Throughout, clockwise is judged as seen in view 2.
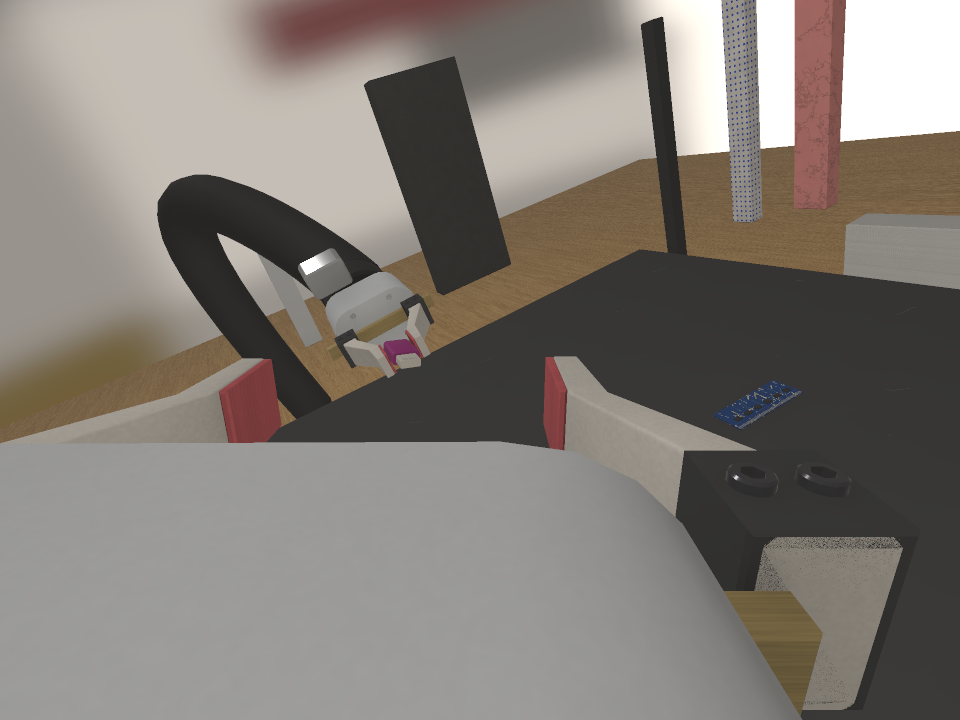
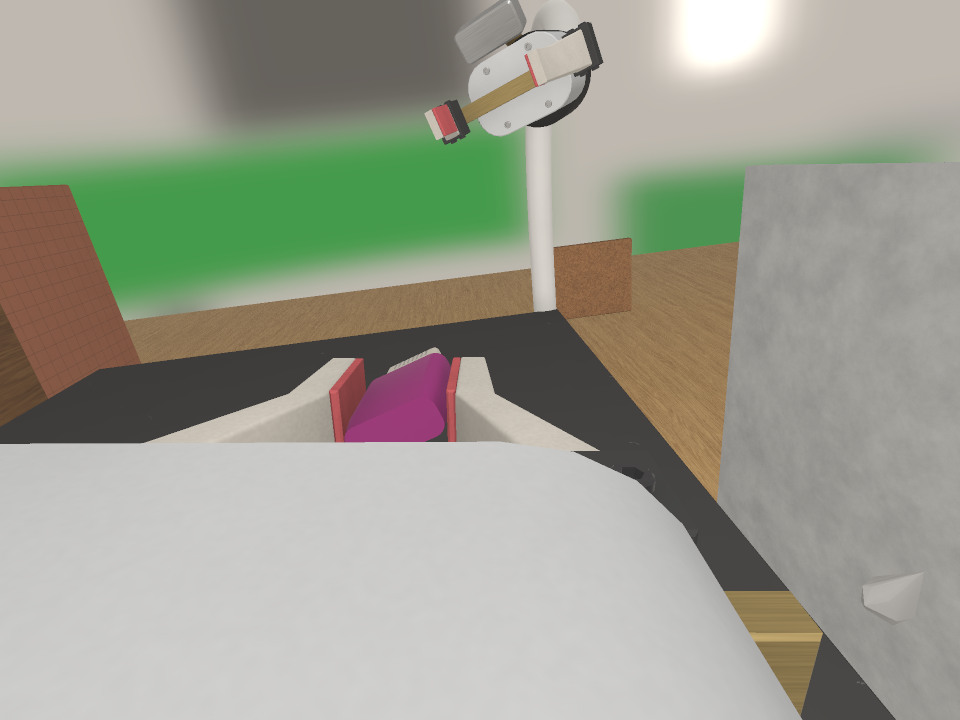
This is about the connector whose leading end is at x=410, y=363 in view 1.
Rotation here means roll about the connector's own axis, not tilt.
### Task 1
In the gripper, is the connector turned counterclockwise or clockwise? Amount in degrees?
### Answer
25° counterclockwise
